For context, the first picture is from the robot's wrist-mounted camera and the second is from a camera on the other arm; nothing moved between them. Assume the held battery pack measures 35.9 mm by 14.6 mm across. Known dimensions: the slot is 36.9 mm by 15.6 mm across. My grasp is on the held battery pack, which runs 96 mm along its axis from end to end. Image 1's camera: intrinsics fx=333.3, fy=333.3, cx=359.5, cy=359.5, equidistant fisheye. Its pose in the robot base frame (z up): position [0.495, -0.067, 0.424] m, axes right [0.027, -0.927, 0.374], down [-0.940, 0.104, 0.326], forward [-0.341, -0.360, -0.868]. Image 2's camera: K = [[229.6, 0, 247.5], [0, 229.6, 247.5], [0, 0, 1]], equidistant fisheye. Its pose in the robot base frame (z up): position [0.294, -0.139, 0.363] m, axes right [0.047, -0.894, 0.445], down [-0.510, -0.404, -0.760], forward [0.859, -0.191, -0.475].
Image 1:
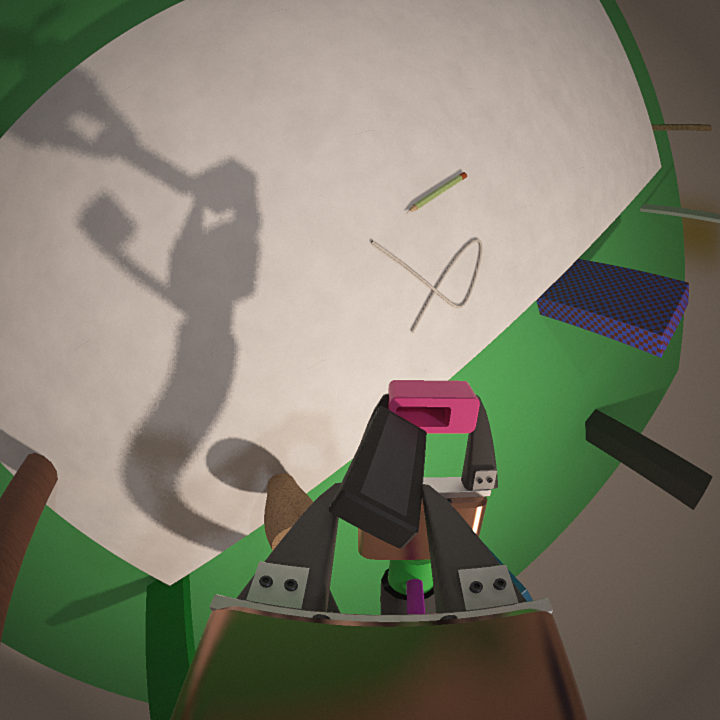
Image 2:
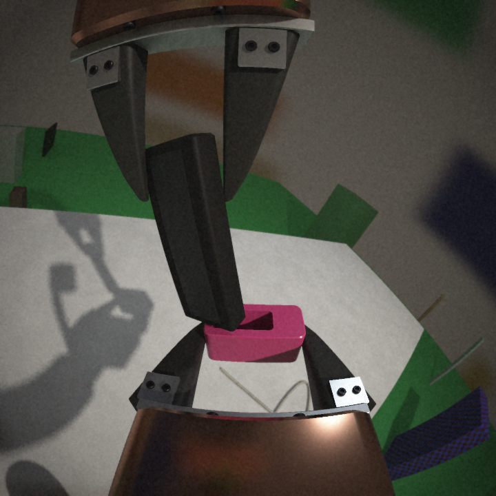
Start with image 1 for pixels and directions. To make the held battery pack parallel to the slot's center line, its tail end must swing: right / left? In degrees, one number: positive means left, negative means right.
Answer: -8
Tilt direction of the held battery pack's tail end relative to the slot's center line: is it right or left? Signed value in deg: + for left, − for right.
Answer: 8
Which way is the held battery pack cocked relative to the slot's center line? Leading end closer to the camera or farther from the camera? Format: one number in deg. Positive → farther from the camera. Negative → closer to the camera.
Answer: 8
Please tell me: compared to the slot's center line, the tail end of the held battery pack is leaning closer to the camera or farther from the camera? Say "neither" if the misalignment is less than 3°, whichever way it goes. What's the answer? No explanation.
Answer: Closer
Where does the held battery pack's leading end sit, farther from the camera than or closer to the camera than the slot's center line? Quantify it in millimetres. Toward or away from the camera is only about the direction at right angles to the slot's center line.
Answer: Farther, 0.6 mm
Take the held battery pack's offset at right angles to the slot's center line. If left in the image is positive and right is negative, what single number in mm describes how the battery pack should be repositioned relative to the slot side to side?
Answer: -16.9 mm
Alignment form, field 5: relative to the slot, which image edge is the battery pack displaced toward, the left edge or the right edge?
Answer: Left edge
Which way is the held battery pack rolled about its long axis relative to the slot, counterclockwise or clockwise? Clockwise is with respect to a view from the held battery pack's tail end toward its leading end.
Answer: Clockwise
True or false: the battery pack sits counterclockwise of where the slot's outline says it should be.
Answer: False.
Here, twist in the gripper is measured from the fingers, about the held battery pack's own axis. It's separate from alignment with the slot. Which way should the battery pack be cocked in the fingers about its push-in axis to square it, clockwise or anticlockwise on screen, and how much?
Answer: anticlockwise, 27°
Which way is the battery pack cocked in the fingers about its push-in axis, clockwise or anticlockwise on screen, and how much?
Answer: clockwise, 27°
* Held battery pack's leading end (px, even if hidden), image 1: (398, 426)
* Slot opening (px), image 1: (423, 417)
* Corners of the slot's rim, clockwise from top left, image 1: (396, 406), (451, 406), (448, 427), (395, 426)
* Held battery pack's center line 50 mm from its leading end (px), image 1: (388, 465)
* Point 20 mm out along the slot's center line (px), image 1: (427, 433)
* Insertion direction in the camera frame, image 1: [0.05, -0.34, 0.94]
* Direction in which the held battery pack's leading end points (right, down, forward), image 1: [0.21, -0.22, 0.95]
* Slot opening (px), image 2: (242, 319)
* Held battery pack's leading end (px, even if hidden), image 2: (214, 317)
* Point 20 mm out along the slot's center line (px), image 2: (243, 295)
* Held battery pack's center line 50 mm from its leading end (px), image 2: (193, 238)
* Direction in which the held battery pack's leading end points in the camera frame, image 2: [0.13, 0.91, 0.40]
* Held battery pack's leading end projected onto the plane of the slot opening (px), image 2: (215, 323)
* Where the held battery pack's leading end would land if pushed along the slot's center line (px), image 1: (398, 422)
